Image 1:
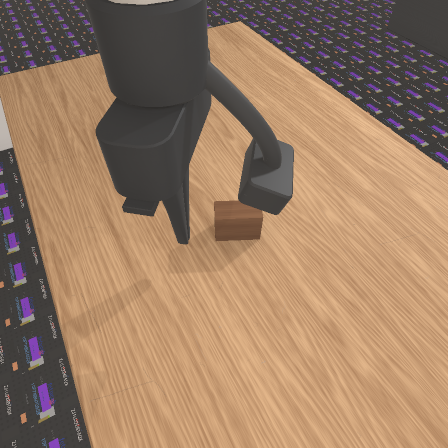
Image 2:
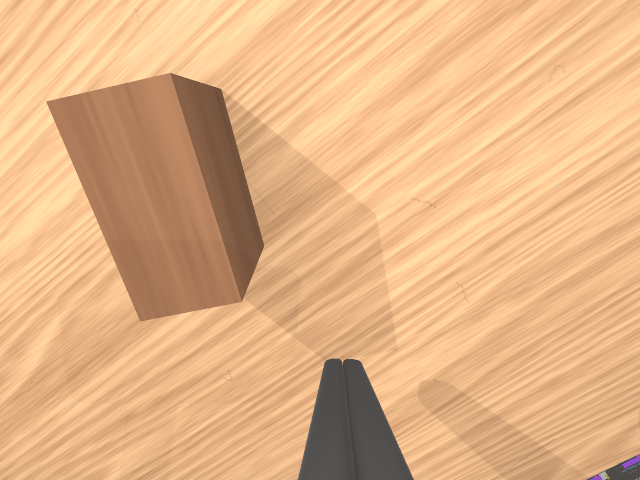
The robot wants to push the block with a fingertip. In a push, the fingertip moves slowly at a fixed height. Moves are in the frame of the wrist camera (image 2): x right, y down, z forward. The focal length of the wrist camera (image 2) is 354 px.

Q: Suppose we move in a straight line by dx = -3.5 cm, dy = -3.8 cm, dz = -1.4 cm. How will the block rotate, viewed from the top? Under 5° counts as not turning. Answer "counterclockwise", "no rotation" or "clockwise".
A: no rotation

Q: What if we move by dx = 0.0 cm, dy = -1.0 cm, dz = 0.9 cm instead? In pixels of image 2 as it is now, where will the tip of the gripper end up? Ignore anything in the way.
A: (340, 330)

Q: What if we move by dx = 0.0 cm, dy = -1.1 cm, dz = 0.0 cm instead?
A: (341, 332)

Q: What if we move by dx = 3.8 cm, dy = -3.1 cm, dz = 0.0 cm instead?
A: (474, 262)
